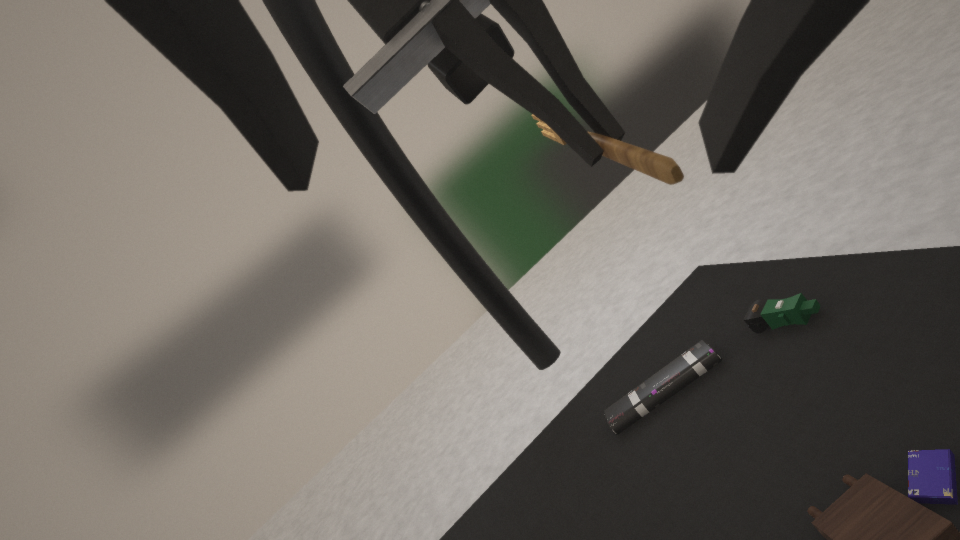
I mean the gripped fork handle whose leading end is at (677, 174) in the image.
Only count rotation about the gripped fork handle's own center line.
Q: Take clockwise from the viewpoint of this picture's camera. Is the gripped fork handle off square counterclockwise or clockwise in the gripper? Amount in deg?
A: 6.6 degrees clockwise
